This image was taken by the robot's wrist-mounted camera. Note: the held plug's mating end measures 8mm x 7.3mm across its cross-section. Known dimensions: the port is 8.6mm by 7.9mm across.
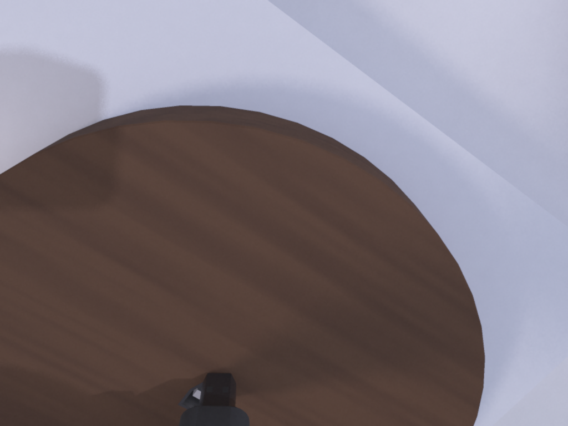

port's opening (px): (205, 400)
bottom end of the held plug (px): (219, 384)
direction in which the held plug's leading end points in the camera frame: [-0.04, -0.37, 0.93]
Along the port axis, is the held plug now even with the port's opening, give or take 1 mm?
yes
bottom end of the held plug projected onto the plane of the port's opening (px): (219, 384)
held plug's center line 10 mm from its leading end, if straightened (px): (215, 416)
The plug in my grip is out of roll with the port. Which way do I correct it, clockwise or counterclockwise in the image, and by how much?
Clockwise, by 32°.
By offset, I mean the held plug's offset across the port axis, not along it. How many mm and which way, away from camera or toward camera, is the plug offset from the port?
5.5 mm toward the camera.
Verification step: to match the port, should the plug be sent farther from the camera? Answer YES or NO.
YES
